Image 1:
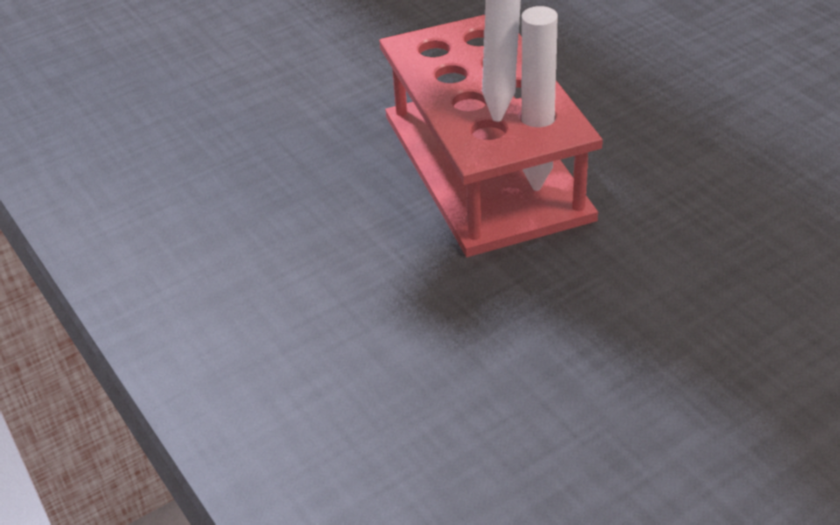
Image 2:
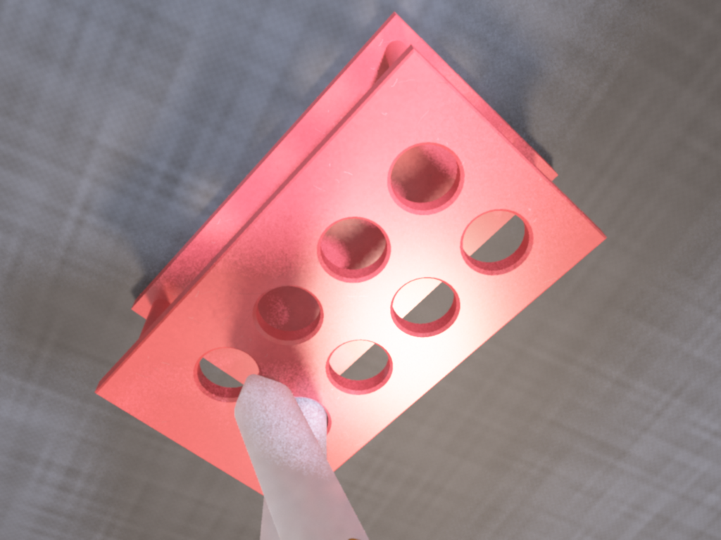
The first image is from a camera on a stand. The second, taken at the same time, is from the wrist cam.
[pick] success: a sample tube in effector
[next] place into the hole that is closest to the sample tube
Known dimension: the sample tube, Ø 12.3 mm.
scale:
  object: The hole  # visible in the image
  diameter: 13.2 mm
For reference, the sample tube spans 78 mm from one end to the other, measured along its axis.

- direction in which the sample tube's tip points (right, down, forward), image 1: [-0.02, 0.91, 0.42]
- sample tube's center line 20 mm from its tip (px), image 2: (276, 432)
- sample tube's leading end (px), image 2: (252, 380)
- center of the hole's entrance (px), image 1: (488, 128)
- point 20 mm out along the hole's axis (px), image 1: (487, 83)
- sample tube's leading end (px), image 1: (497, 119)
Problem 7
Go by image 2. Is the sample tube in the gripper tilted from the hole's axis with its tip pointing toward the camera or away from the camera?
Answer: away
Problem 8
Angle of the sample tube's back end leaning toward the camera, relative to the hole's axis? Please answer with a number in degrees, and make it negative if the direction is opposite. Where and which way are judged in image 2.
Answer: 8
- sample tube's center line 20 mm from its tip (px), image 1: (499, 67)
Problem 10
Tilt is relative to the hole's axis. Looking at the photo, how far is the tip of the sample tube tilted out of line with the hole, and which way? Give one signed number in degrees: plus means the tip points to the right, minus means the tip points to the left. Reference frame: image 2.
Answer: -16°
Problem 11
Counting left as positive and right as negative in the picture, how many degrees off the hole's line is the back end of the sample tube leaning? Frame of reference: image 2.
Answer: -16°
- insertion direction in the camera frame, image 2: [-0.05, -0.48, 0.88]
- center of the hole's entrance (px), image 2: (227, 375)
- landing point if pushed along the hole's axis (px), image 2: (252, 378)
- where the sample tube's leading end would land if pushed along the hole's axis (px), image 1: (497, 121)
